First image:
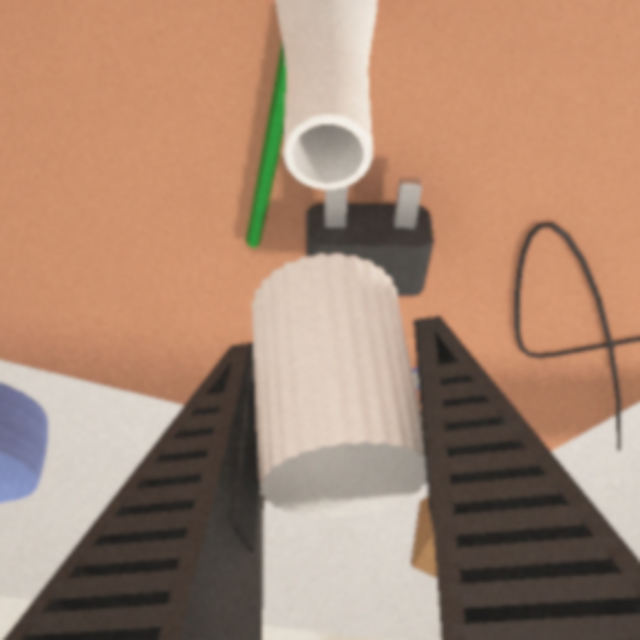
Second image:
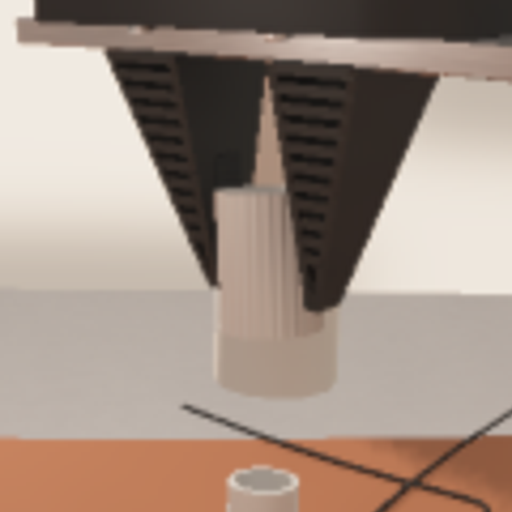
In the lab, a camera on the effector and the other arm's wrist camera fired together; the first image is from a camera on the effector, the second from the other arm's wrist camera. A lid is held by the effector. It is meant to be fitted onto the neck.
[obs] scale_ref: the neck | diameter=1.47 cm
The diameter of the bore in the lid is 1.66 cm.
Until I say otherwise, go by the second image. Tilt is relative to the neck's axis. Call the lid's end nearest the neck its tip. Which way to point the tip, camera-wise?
Away from the camera.

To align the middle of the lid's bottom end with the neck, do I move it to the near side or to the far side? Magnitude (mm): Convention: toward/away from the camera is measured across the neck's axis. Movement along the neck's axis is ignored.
0.6 mm to the far side

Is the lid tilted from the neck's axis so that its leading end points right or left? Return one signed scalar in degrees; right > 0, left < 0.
4

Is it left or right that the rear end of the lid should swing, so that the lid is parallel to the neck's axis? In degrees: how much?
4° right

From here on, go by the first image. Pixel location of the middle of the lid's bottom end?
(324,306)

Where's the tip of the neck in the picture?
(328,155)

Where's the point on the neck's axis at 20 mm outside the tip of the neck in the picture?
(328,243)

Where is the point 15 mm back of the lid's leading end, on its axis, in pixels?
(335,395)

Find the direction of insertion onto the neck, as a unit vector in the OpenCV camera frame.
[-0.01, -0.85, 0.52]

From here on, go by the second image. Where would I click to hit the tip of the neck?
(263,480)

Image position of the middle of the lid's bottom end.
(272,329)

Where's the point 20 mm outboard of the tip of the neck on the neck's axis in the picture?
(267,387)

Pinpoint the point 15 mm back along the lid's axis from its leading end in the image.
(269,253)

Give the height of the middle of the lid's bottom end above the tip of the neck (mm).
32.2

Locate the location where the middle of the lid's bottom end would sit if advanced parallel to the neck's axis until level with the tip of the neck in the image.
(265,481)

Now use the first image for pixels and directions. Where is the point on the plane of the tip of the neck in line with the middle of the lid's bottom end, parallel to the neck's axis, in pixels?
(323,154)

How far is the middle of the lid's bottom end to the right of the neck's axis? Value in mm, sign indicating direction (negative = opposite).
-0.7

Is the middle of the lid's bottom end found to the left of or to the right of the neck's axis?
Left
